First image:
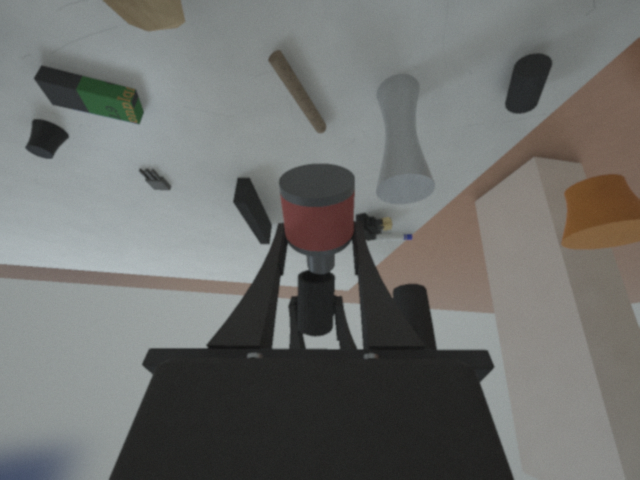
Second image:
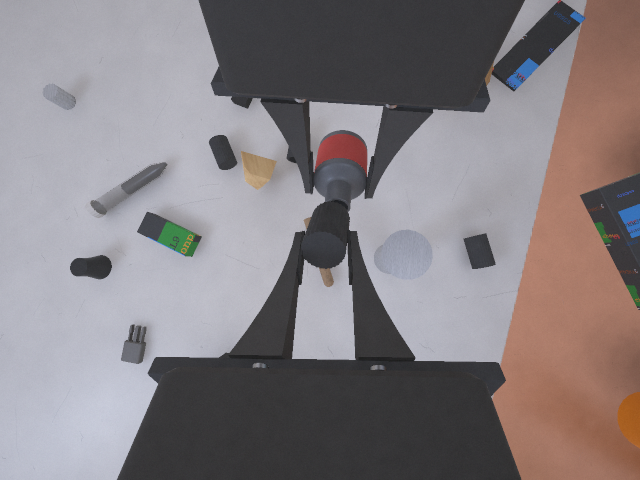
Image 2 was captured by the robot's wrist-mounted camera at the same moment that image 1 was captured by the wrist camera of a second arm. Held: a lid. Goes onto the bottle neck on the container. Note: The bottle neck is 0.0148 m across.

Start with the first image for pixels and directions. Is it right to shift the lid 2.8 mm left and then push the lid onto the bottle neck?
No. That move goes the wrong way. Swing the lid's back end 4° right and 22° farther from the camera, pivoting on its leading end. Move the lid 2.8 mm right. Then guide it straight on.
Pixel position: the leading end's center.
(316, 276)
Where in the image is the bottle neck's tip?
(321, 264)
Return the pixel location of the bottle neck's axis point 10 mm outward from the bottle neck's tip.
(321, 277)
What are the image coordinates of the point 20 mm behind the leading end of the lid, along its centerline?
(315, 308)
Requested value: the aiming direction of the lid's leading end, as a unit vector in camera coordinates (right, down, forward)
[0.02, -0.96, -0.28]
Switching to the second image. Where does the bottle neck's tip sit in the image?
(337, 207)
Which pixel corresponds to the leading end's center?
(330, 218)
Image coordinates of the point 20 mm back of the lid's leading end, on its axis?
(326, 238)
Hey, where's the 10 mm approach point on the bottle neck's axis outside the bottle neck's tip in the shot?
(335, 221)
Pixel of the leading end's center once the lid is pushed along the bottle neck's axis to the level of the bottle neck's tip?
(332, 206)
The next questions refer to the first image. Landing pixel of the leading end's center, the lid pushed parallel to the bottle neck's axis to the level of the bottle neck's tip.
(315, 264)
